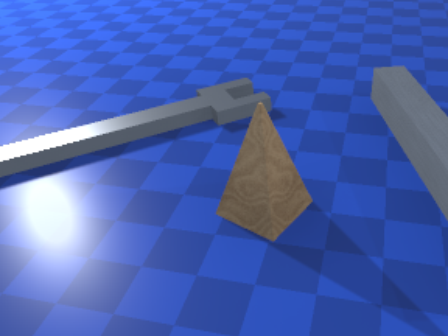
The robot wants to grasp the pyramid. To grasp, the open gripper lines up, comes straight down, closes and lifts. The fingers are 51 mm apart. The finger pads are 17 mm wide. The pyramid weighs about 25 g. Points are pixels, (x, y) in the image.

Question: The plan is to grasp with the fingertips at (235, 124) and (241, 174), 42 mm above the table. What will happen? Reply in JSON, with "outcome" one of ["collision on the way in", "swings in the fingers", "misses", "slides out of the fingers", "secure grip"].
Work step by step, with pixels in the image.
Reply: Way in: clear.
The fingers overlap it by 17 mm from their tips.
They meet a corner or a slope.
That's too steep for friction to hold.
Answer: {"outcome": "slides out of the fingers"}
